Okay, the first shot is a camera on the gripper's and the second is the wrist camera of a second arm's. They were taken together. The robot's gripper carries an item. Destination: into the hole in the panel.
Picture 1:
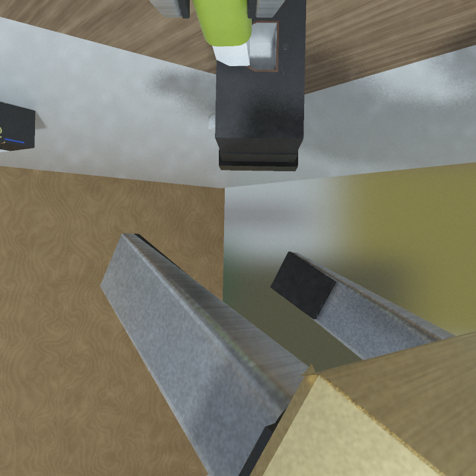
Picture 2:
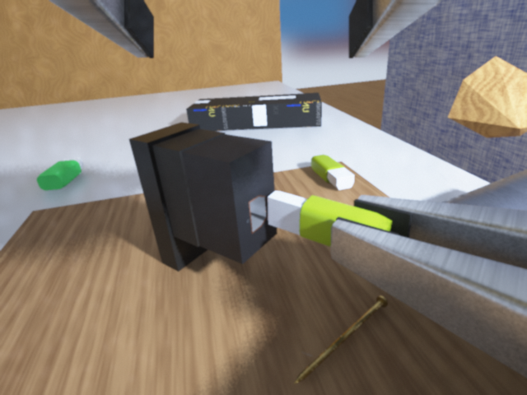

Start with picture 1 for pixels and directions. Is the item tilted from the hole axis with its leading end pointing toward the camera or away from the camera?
toward
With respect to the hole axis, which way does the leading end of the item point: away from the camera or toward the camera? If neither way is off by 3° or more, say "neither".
toward
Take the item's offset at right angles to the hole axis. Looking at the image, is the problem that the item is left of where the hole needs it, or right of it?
It's left of it.
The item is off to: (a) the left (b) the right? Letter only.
a
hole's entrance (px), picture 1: (259, 46)
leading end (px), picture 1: (233, 43)
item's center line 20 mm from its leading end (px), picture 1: (226, 11)
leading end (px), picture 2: (273, 205)
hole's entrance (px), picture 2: (258, 212)
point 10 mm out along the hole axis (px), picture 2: (276, 218)
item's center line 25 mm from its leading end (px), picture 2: (323, 221)
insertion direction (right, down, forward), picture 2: [-0.81, -0.22, 0.54]
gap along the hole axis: 3 mm
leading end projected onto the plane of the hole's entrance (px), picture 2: (268, 204)
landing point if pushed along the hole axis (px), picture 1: (233, 46)
